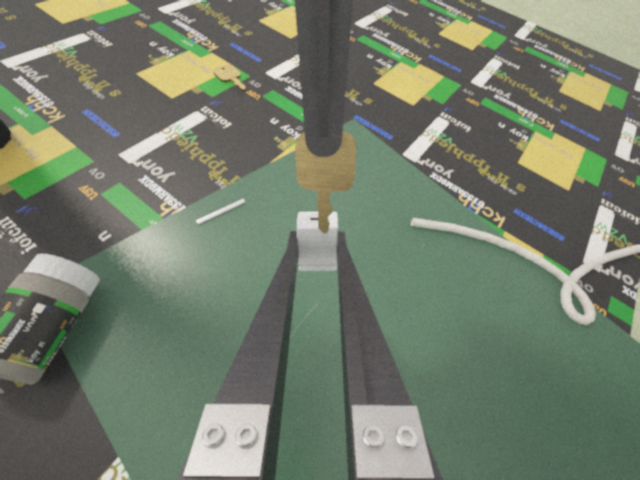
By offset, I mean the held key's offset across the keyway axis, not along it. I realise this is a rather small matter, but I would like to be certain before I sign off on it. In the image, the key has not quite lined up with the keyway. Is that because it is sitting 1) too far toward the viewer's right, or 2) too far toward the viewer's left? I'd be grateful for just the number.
1
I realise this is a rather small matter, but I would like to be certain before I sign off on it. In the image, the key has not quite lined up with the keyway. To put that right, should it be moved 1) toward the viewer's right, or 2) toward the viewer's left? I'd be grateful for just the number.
2
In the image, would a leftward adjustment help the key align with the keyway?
Yes
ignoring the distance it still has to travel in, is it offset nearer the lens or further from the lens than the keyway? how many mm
nearer the lens, 12.8 mm
